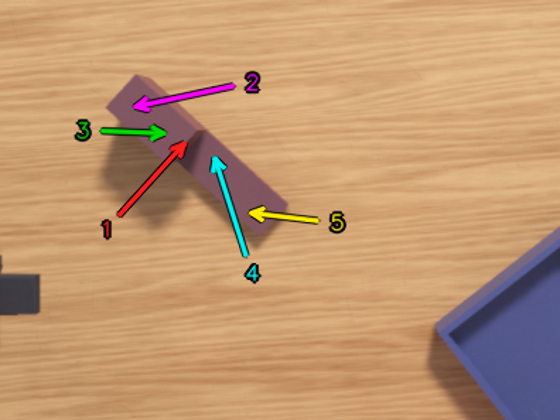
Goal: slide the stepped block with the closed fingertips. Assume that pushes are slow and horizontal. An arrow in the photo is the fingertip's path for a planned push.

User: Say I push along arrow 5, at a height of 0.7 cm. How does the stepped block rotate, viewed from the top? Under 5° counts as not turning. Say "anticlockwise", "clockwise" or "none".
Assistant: clockwise
